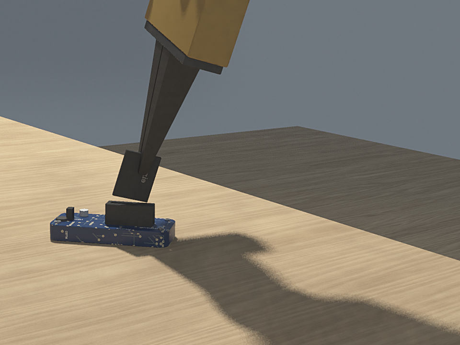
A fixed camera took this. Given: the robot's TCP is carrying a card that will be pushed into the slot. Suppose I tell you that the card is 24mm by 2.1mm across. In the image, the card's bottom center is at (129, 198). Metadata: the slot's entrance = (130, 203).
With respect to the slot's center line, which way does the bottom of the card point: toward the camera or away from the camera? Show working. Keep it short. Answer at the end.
If it were straight, the card would be seen about 76° from end-on
It's seen about 72° from end-on
Its rear end leans 76 - 72 = 4° toward the camera, so its bottom points away from the camera
Final answer: away
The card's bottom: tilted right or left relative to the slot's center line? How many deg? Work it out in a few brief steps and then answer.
Bottom at (129, 198)
10 mm back along its center line: (134, 184)
If it were straight, that would be at (129, 183)
The difference has a component of 4.3 px right
At about 1.54 px/mm, that's 4.3 / 1.54 = 2.8 mm
Its rear end leans asin(2.8 / 10) = 16° that way, so its bottom points left
Final answer: 16° left
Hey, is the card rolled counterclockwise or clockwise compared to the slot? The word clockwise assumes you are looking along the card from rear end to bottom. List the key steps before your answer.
Across its bottom, its midline runs from (112, 195) to (146, 202)
Matched to the slot, that would run from (112, 192) to (146, 204)
So it's rolled about 26° counterclockwise
Final answer: counterclockwise
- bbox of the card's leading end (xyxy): [112, 194, 147, 202]
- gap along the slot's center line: 3.2 mm
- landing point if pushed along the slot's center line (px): (129, 203)
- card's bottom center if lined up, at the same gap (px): (130, 198)
